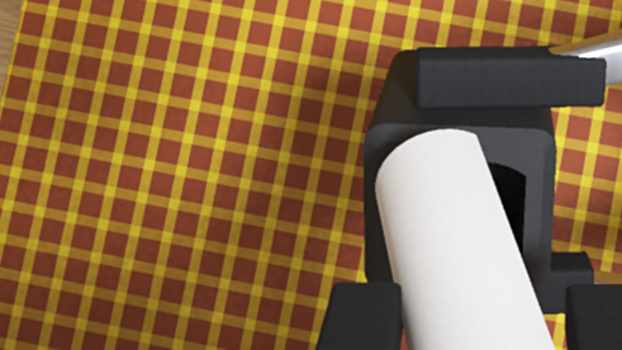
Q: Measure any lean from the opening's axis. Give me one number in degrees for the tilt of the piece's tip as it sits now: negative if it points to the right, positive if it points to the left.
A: +15°
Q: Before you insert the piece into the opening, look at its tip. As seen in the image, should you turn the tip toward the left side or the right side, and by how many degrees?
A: The right side, 15 degrees
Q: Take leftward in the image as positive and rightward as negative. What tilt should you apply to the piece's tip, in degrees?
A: -15°
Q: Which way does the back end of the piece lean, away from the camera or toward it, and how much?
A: Away from the camera, 14 degrees.
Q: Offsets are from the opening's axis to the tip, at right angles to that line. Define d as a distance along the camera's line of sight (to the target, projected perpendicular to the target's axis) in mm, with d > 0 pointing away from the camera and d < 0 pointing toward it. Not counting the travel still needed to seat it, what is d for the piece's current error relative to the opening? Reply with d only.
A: -10.7
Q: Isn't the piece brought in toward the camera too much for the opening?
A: Yes
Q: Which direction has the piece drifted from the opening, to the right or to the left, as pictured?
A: It has drifted to the left.
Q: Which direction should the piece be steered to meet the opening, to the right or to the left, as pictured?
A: It should be steered to the right.
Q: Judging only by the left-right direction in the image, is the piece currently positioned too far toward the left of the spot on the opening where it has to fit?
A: Yes
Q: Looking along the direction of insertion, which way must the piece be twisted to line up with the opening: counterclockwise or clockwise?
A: clockwise
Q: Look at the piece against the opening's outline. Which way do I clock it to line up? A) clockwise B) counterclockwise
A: A
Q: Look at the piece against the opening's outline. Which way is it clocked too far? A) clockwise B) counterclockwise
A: B
